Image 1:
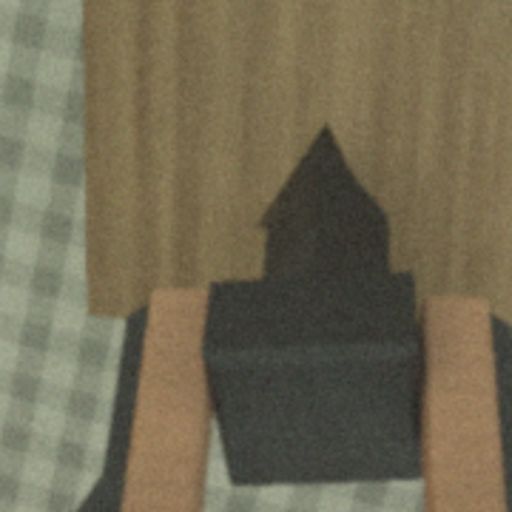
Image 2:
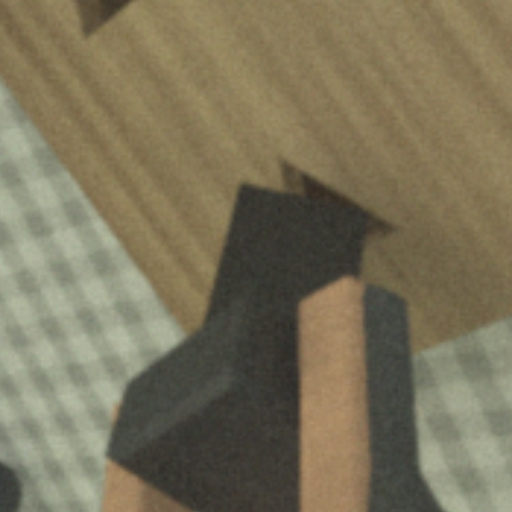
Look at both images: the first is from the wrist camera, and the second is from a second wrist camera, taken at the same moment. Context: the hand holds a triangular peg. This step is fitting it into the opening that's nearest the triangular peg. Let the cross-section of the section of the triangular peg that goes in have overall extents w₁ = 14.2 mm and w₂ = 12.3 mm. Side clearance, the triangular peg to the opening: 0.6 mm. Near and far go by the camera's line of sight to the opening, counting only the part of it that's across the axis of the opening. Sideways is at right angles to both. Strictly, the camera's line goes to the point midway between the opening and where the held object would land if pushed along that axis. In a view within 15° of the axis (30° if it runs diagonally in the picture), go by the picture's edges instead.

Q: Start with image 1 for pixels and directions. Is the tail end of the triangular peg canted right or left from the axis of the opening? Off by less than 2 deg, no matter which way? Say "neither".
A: right

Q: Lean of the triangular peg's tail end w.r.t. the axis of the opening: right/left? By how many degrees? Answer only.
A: right, 12 deg

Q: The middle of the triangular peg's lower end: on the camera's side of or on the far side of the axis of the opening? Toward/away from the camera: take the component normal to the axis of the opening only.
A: camera's side

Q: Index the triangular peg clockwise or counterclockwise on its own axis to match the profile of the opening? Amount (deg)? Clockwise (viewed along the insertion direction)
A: clockwise, 6 deg

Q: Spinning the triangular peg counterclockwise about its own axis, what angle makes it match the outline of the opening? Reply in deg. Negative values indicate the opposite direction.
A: -6

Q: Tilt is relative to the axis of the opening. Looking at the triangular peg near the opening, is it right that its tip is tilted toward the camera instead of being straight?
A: Yes
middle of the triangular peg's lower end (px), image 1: (324, 191)
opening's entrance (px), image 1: (322, 197)
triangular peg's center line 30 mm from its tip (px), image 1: (319, 397)
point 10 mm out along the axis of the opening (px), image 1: (311, 226)
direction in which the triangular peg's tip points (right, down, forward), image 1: [0.02, -0.61, 0.79]
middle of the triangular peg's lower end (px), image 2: (297, 223)
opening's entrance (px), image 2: (325, 223)
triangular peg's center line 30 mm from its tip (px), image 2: (253, 445)
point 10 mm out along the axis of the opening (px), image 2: (285, 265)
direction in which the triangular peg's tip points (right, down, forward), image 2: [0.17, -0.65, 0.74]
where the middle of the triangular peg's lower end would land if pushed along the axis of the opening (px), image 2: (317, 203)
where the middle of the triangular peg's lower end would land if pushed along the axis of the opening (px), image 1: (329, 177)

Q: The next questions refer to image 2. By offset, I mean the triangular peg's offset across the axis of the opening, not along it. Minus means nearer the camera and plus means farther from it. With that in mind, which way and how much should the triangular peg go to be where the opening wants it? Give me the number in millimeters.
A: +1.3 mm

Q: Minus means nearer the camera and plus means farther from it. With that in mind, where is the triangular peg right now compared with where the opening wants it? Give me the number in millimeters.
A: -1.3 mm
